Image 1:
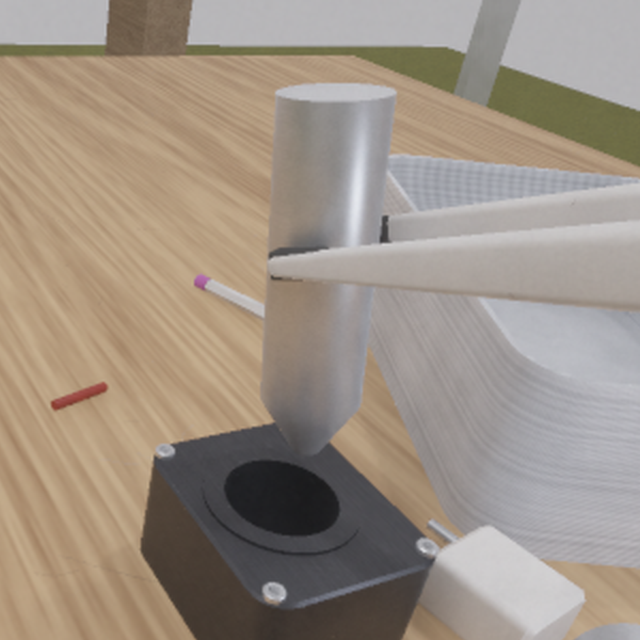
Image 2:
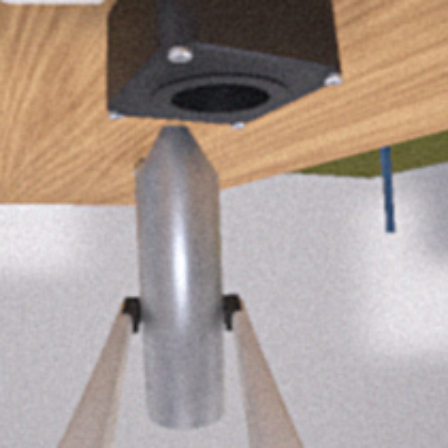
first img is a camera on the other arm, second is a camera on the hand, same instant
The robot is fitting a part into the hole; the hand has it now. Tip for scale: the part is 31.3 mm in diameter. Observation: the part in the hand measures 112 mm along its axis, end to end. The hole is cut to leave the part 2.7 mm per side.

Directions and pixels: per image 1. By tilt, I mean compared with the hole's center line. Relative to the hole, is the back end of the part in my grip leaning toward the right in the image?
No

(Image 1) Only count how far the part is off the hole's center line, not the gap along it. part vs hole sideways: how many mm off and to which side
3 mm, right

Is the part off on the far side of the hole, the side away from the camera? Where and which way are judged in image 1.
Yes

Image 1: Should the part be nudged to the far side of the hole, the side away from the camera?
No

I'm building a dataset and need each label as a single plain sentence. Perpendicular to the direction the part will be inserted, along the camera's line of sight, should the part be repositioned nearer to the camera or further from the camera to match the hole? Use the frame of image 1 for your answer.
It should be repositioned nearer to the camera.

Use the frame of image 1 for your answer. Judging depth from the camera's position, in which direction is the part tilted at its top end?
Away from the camera's position

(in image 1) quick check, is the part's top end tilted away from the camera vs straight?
yes

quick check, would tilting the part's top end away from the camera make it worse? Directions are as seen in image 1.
yes
